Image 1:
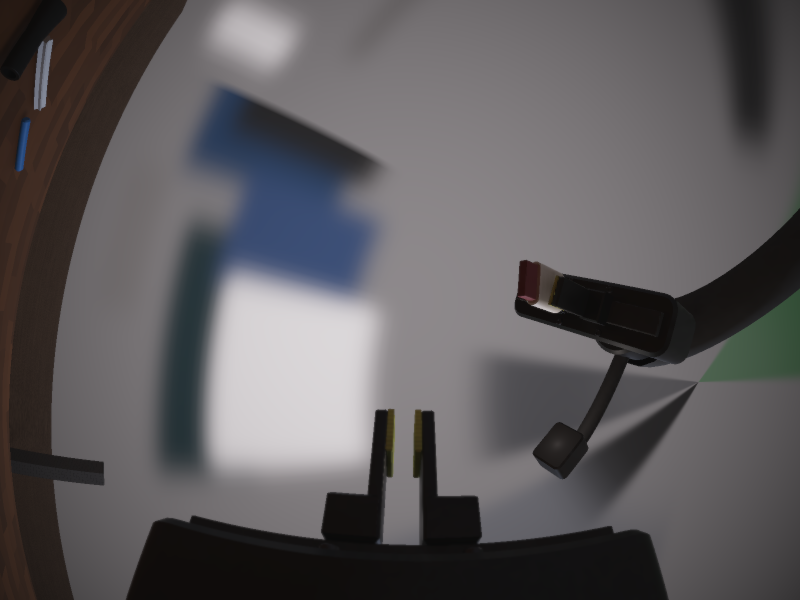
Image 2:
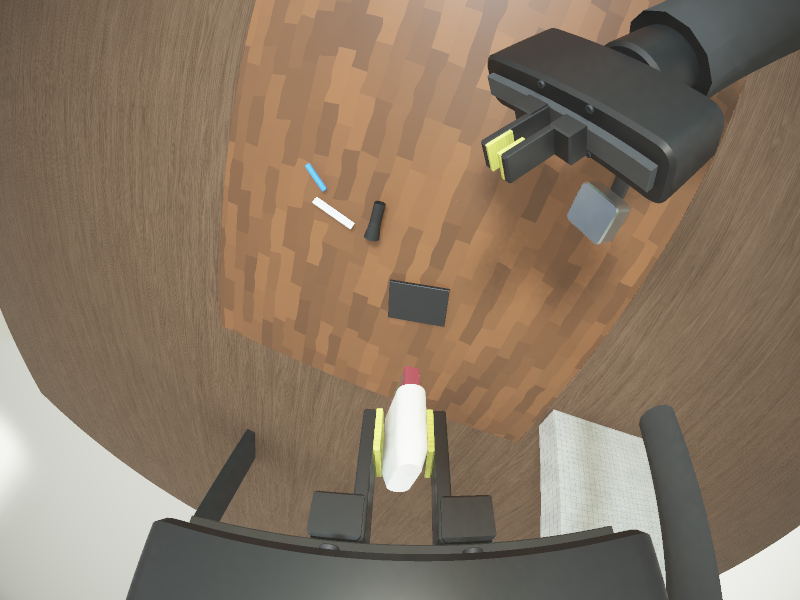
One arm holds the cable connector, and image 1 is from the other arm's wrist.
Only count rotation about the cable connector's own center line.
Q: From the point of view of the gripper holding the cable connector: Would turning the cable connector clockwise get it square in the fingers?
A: No

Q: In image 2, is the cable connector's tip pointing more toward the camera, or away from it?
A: Away
